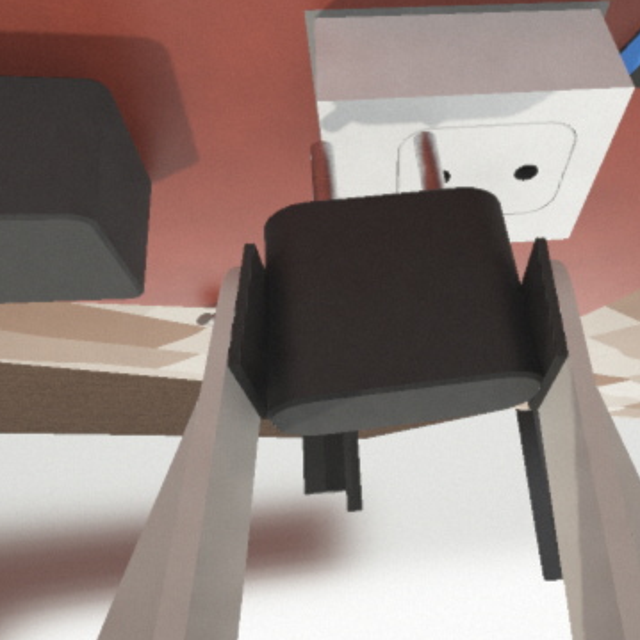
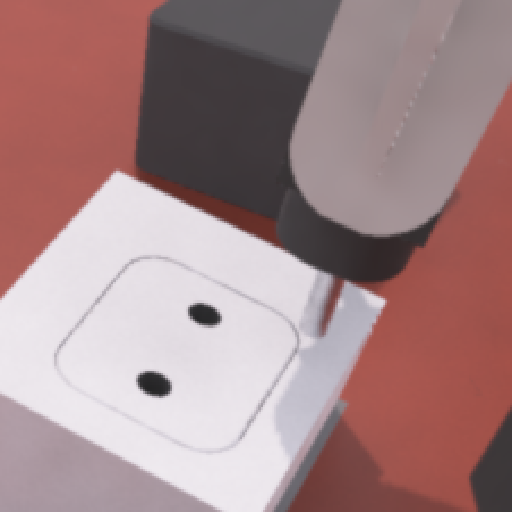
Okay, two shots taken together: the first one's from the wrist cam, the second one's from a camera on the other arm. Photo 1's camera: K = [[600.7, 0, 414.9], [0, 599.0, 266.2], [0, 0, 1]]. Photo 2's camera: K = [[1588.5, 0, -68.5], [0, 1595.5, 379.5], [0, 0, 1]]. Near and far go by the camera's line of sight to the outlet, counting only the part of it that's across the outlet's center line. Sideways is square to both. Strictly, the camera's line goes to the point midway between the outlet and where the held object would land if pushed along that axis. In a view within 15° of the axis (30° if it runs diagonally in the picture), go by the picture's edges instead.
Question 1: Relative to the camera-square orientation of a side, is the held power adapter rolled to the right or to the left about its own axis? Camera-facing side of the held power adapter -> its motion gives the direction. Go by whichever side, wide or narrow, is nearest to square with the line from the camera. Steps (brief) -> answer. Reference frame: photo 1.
Across its tip, its midline runs from (310, 147) to (435, 136)
Square to the camera, that would run from (310, 149) to (435, 134)
So it's rolled about 3° to the right
=> Right
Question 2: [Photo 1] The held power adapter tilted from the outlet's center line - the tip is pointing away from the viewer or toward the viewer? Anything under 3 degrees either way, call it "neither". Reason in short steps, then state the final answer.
Tip at (373, 141)
50 mm back along its center line: (408, 405)
If it were straight, that would be at (399, 399)
The difference has a component of 8.3 px away from the viewer
At about 2.51 px/mm, that's 8.3 / 2.51 = 3.3 mm
Its rear end leans asin(3.3 / 50) = 4° that way, so its tip points toward the viewer
=> Toward
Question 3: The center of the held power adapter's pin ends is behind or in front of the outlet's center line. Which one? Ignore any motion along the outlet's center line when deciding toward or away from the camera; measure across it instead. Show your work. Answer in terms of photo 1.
Photo 1: tip at (373, 141), outlet at (482, 175)
Photo 2: tip at (331, 296), outlet at (180, 348)
Let g be the gap along the axis, d the offset away from photo 1's camera, and s the offset to the right in photo 1
s ≈ -20.2 mm
In photo 1 it looks -10.7 mm out along the axis: 0.77 g + 0.63 d + 0.06 s = -10.7
In photo 2 it looks 18.7 mm across the axis (right is positive): -1.0 d = 18.7
Solving: g = 3.0 mm, d = -18.7 mm
=> In front
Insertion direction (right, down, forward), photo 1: [-0.11, -0.84, 0.53]
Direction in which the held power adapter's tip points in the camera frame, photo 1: [-0.14, -0.87, 0.48]
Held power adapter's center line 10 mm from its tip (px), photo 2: (349, 246)
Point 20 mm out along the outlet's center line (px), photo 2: (219, 246)
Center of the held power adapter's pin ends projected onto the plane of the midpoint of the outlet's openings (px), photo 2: (324, 311)
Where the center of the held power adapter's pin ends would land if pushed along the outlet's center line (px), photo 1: (372, 129)
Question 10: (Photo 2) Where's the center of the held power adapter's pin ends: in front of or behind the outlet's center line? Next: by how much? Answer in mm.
21.1 mm behind
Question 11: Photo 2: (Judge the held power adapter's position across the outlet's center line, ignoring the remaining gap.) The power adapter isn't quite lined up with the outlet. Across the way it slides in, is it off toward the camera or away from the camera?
away
